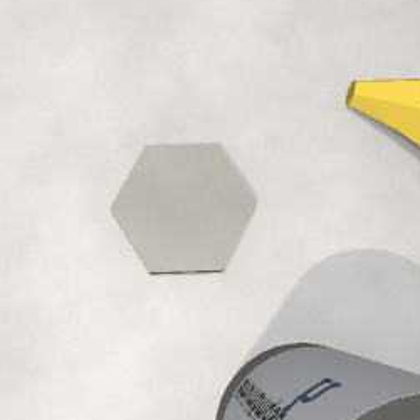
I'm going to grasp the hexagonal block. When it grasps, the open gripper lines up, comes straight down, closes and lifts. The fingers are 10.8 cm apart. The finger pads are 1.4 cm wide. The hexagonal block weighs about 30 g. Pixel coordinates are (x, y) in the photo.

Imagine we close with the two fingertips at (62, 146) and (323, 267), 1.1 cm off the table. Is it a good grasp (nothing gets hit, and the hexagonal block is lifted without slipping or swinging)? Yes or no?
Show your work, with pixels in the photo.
Way in: clear.
The fingers overlap it by 0.6 cm from their tips.
Width at the pads: 4.6 cm
Once gripped, the pads press on it head-on.
Weight: about 30 g
Center of mass: (182, 210), 0.2 cm horizontally from the middle of where it's gripped
The pads can hold that.
Answer: Yes
